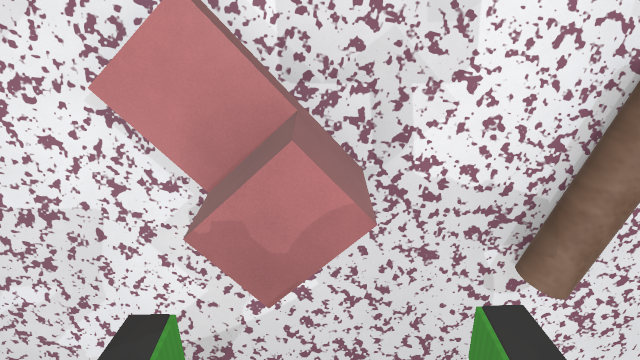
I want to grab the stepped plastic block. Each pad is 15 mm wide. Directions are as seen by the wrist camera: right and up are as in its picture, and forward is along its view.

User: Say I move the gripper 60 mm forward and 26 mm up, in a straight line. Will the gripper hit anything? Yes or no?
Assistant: Yes
